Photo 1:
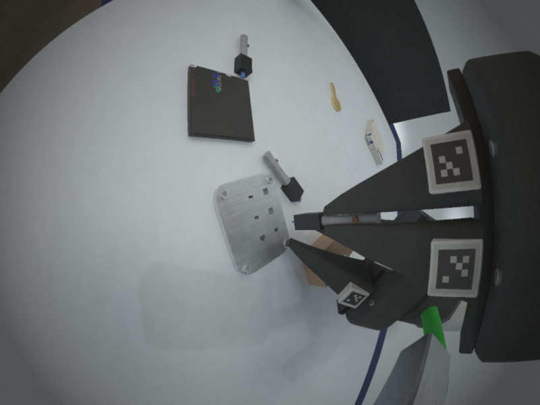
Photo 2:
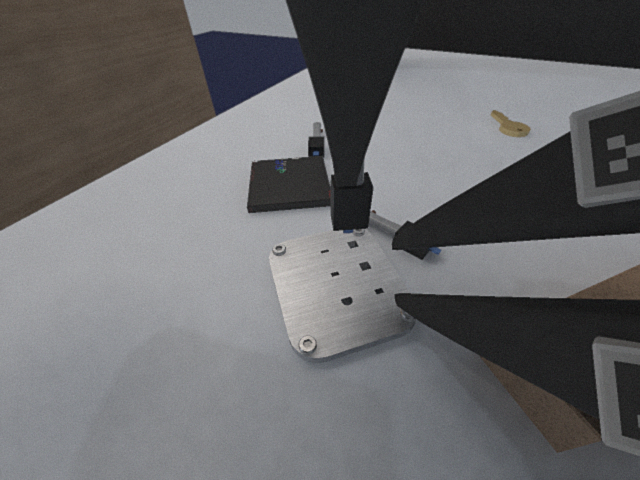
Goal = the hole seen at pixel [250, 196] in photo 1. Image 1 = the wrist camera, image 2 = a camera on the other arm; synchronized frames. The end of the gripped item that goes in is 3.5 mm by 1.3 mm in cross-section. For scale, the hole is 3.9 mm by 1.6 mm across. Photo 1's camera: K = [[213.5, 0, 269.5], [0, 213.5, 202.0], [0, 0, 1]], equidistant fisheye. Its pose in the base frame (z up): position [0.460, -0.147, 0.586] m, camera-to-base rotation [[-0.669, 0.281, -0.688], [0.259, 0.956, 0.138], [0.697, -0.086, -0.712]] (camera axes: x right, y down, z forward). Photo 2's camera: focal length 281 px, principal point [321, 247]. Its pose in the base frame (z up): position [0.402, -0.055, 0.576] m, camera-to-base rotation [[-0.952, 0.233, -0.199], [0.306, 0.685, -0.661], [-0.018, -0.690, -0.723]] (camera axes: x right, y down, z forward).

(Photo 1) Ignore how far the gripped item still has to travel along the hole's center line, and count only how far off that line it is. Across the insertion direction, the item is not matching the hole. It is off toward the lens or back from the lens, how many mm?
Back from the lens, 7 mm.

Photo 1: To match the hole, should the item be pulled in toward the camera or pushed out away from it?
Pulled in

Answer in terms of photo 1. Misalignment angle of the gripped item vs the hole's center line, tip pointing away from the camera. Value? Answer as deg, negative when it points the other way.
0

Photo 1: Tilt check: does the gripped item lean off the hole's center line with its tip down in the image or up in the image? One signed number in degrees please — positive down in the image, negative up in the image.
0

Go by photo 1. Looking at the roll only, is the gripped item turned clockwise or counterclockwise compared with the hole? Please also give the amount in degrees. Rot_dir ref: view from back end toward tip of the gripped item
Can't tell exactly from this view: probably between 28° clockwise and 12° counterclockwise. A closer look or another angle would help.

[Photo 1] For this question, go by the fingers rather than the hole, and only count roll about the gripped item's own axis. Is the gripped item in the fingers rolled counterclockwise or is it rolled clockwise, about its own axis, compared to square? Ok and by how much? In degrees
Can't tell exactly from this view: somewhere between 15° clockwise and 25° counterclockwise. A closer look or another angle would help.
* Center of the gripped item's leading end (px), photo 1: [293, 221]
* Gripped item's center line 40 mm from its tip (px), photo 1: [362, 218]
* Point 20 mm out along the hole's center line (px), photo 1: [273, 193]
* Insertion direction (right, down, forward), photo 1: [-0.70, 0.09, 0.71]
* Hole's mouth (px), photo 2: [324, 251]
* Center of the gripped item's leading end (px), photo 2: [348, 232]
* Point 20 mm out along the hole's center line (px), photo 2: [324, 216]
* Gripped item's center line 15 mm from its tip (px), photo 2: [350, 195]
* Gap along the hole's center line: 27 mm
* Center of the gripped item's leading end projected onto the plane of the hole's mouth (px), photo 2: [344, 280]
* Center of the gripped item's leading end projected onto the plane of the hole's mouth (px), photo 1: [261, 222]

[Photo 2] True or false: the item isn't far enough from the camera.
True
